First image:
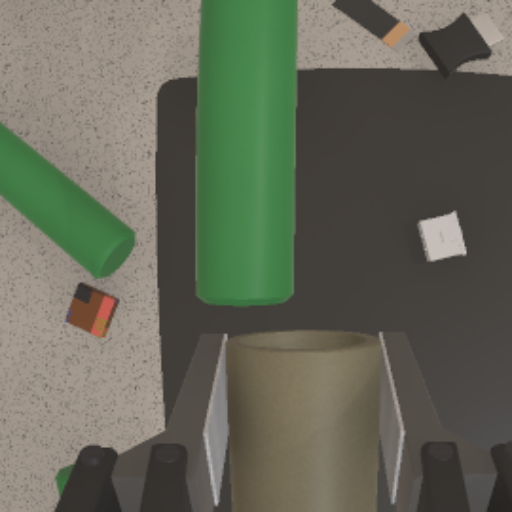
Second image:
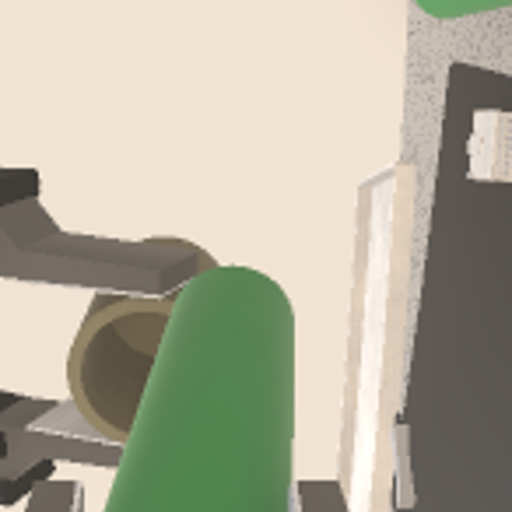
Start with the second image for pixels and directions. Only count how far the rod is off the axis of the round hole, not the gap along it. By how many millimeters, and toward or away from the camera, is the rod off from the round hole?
18.7 mm toward the camera.
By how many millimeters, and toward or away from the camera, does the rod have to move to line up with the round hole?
18.7 mm away from the camera.
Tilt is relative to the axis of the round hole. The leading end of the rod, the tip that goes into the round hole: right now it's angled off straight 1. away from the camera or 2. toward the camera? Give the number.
2
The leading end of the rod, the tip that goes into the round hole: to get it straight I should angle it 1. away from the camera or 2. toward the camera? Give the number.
1
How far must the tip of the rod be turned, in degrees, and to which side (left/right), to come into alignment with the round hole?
3 degrees, left
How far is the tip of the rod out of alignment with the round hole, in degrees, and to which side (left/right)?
3 degrees, right
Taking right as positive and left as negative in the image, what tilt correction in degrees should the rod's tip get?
-3°
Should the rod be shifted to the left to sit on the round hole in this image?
Yes
